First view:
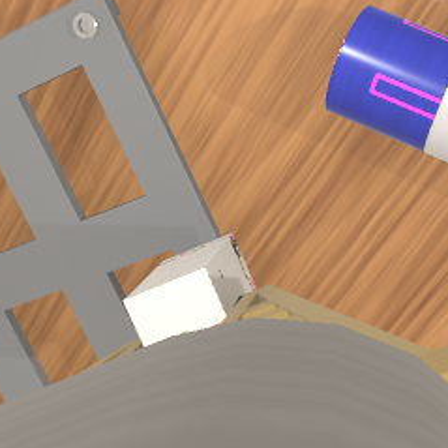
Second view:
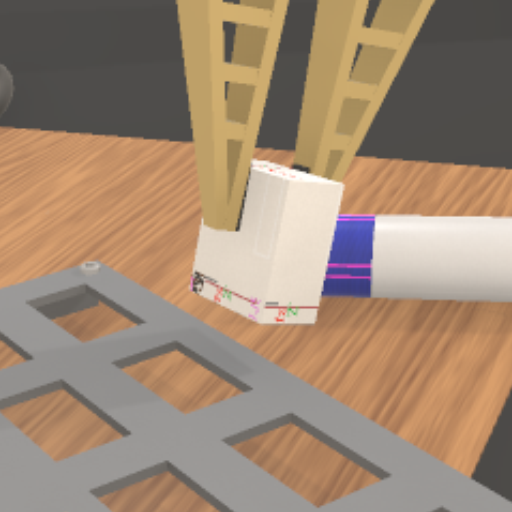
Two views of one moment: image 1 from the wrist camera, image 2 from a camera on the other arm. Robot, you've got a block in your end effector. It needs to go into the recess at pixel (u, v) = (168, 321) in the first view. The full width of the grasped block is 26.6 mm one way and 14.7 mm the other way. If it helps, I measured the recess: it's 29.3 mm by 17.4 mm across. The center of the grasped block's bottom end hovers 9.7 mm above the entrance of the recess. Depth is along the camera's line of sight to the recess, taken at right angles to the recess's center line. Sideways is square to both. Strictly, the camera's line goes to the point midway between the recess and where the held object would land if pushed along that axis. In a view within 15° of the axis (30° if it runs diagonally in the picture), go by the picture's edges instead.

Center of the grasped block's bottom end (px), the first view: (225, 307)
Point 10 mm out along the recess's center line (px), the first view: (146, 342)
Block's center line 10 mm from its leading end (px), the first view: (216, 322)
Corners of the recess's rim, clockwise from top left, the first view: (106, 273), (171, 249), (230, 369), (165, 389)
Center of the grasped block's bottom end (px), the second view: (250, 306)
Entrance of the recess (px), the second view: (180, 375)
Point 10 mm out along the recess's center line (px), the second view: (178, 333)
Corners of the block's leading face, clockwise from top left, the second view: (189, 290), (240, 291), (314, 324), (261, 324)
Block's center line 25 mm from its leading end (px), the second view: (272, 193)
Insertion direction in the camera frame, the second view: [0.07, 0.86, 0.50]
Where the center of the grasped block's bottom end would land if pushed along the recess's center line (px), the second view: (250, 346)
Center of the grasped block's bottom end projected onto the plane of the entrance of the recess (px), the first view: (243, 288)

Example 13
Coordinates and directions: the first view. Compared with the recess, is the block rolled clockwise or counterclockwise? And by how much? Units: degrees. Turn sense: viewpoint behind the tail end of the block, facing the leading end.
0 degrees

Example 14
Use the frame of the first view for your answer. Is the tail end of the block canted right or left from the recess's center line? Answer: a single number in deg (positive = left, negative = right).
-4

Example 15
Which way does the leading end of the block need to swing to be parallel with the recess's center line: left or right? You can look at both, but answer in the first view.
Right

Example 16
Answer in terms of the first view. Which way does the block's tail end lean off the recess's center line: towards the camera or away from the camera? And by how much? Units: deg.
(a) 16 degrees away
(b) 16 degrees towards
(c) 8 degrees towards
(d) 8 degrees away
b

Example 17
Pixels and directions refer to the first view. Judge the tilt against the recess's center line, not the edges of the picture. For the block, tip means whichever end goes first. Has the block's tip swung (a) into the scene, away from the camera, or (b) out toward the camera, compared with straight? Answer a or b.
a

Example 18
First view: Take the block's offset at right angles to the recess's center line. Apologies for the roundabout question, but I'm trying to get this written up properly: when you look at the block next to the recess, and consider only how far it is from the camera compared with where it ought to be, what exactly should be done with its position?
Move it farther from the camera

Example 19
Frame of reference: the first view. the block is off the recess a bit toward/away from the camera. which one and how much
toward, 19.1 mm
